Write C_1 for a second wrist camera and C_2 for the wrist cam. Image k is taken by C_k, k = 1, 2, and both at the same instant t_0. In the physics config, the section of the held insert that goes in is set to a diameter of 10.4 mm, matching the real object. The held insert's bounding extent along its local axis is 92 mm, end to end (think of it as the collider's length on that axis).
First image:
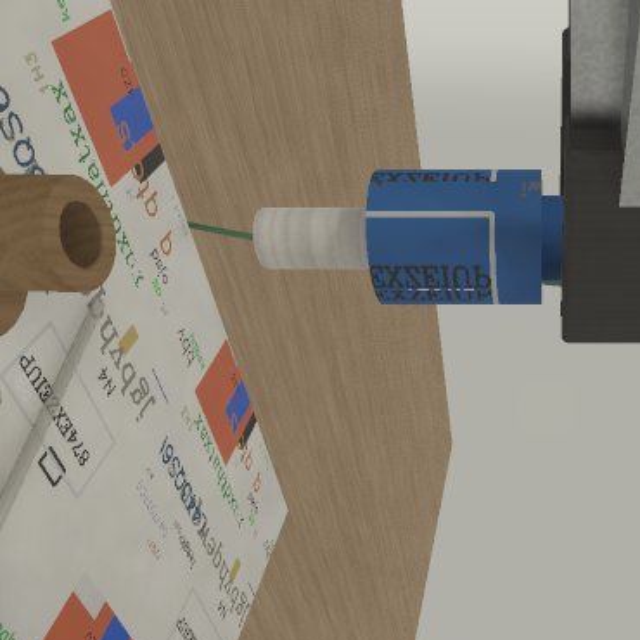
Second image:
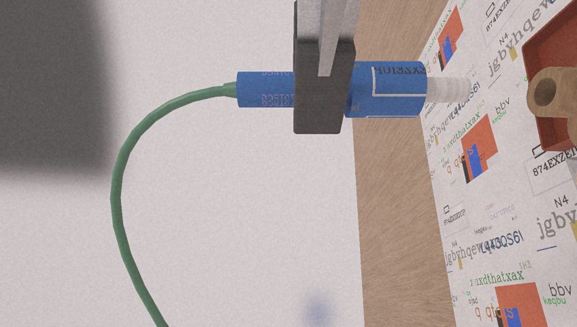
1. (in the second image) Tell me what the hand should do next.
It's lined up and straight, so slide it straight in.
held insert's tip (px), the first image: (264, 238)
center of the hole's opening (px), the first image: (82, 234)
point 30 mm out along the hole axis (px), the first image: (254, 238)
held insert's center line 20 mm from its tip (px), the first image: (381, 238)
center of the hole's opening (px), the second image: (543, 92)
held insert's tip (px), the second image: (464, 89)
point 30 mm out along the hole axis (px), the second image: (468, 90)
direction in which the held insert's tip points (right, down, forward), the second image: [1.00, 0.00, 0.00]
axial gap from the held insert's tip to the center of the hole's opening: 32 mm
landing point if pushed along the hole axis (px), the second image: (543, 92)
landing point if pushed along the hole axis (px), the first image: (82, 234)
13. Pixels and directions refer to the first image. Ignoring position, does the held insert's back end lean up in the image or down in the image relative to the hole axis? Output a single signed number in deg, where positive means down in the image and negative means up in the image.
-1
